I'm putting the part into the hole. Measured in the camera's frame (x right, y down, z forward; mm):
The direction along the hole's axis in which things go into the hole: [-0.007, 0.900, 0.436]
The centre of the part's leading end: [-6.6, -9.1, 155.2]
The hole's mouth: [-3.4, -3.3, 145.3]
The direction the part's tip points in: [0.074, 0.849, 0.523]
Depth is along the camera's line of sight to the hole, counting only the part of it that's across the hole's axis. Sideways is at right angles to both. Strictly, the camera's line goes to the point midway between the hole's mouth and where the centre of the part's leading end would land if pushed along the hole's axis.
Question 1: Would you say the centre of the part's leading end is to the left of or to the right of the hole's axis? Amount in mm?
2.8 mm left
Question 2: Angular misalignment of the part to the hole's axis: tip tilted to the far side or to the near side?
Far side
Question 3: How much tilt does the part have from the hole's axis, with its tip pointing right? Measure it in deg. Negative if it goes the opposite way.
5
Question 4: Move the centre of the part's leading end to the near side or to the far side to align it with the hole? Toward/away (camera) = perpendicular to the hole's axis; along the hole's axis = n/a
Near side
